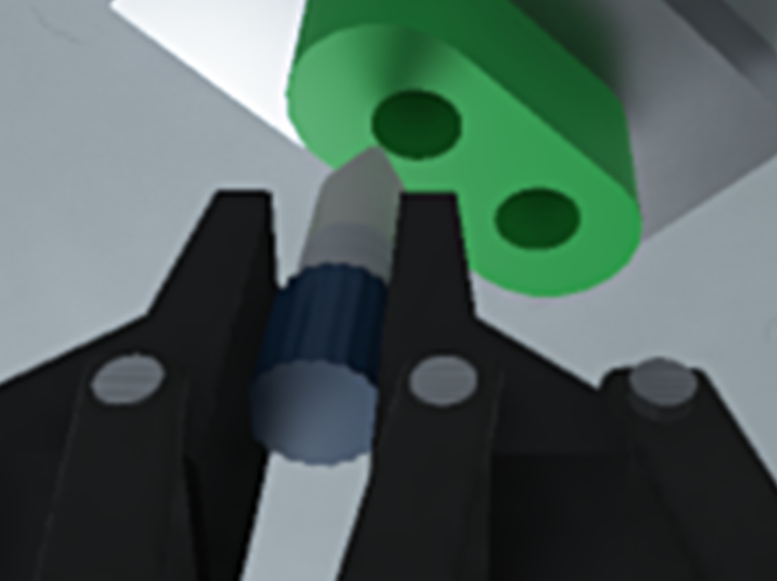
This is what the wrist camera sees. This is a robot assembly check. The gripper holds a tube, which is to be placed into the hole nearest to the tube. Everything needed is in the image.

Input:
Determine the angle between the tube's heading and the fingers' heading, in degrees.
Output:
3
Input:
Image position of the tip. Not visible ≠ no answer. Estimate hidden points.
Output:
[374, 154]
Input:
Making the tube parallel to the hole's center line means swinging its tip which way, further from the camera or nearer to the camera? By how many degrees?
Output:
7° nearer
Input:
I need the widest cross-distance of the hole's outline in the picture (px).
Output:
92
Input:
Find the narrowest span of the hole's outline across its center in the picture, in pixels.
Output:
70
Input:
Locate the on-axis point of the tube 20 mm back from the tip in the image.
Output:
[347, 274]
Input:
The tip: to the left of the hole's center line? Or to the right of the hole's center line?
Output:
left
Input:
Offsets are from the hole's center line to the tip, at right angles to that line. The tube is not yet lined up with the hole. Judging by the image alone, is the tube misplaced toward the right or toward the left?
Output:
Toward the left
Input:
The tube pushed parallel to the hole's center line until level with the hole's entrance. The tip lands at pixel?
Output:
[377, 134]
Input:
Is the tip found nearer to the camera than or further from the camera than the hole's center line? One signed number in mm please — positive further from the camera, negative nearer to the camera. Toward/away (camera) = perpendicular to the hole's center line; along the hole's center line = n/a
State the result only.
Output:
1.8
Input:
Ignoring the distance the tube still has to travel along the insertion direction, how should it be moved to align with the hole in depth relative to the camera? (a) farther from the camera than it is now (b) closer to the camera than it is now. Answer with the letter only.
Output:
b
